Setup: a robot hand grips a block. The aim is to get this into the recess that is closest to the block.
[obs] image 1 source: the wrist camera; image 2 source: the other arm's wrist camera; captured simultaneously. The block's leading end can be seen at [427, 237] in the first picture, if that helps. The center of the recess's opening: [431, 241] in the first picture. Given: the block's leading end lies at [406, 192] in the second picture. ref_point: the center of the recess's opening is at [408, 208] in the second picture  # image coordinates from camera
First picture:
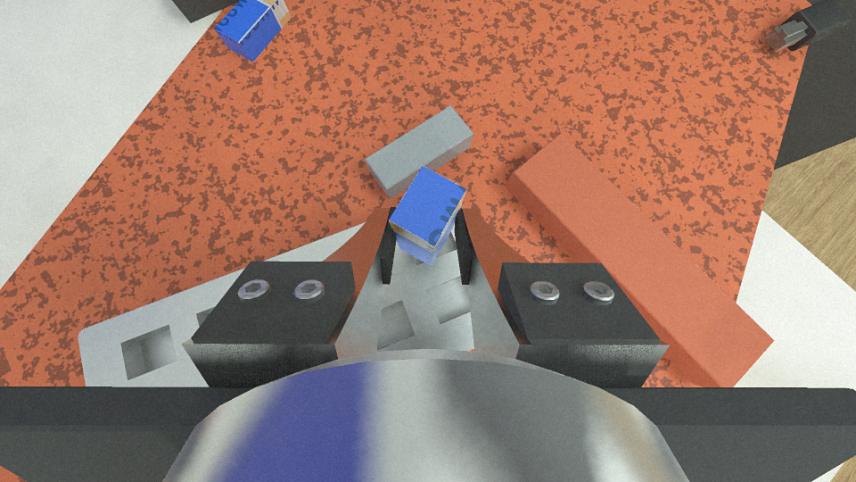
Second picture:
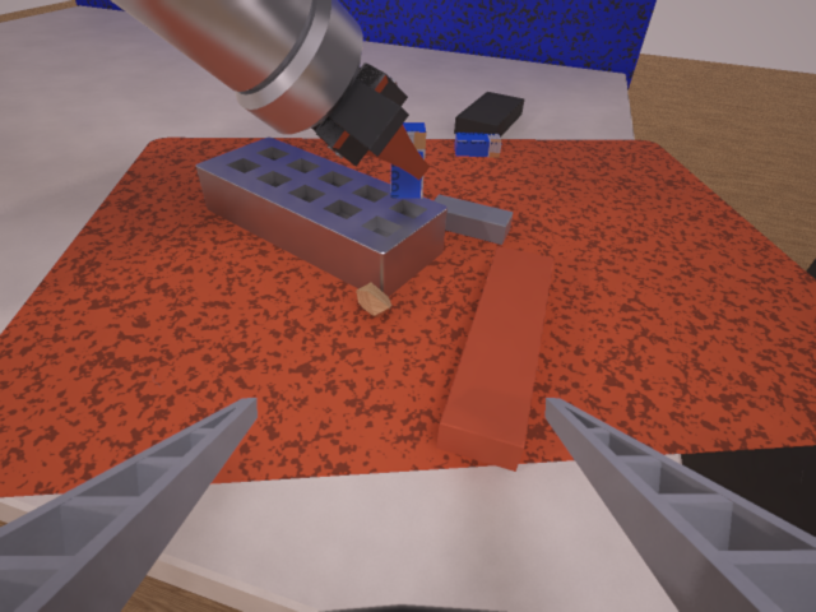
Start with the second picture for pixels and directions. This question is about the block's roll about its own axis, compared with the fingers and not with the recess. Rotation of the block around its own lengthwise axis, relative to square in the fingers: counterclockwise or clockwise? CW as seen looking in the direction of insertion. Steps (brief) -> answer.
Across its lower end, its midline runs from [390, 192] to [421, 192]
Square in the fingers, that would run from [392, 195] to [419, 189]
So it's rolled about 29° clockwise
Answer: Clockwise
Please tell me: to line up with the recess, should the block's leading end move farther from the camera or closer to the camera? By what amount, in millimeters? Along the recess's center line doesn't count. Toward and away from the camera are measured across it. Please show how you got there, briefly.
The second picture: lower end at [406, 192], recess at [408, 208]
The first picture: lower end at [427, 237], recess at [431, 241]
Let g be the gap along the axis, d the offset away from the second picture's camera, and s the offset to the right in the second picture
s ≈ -1.6 mm
In the second picture it looks 9.5 mm out along the axis: 0.87 g + 0.5 d = 9.5
In the first picture it looks -1.8 mm across the axis (right is positive): -0.89 d + 0.45 s = -1.8
Solving: g = 10.2 mm, d = 1.2 mm
Answer: Closer, 1.2 mm
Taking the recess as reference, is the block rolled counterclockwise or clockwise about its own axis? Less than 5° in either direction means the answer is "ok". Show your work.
Across its lower end, its midline runs from [390, 192] to [421, 192]
Matched to the recess, that would run from [394, 187] to [418, 197]
So it's rolled about 38° counterclockwise
Answer: Counterclockwise
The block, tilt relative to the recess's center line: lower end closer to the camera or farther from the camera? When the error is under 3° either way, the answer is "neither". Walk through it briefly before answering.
Lower end at [406, 192]
30 mm back along its center line: [408, 143]
If it were straight, that would be at [408, 143]
The difference has a component of 0.0 px farther from the camera
At about 0.74 px/mm, that's 0.0 / 0.74 = 0.0 mm
Its upper end leans asin(0.0 / 30) = 0° that way
Answer: neither
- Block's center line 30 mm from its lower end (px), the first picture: [427, 214]
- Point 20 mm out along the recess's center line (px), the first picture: [432, 229]
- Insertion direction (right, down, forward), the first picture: [-0.01, 0.21, 0.98]
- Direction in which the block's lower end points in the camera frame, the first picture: [-0.01, 0.21, 0.98]
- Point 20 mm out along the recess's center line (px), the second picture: [409, 178]
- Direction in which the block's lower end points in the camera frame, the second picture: [-0.04, 0.76, 0.65]
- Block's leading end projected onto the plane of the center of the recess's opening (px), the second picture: [405, 207]
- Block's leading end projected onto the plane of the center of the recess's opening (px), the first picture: [426, 242]
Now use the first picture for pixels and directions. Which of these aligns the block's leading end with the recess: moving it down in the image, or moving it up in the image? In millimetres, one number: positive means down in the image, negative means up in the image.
-0.7
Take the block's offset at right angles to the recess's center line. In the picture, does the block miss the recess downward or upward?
It misses downward in the picture.
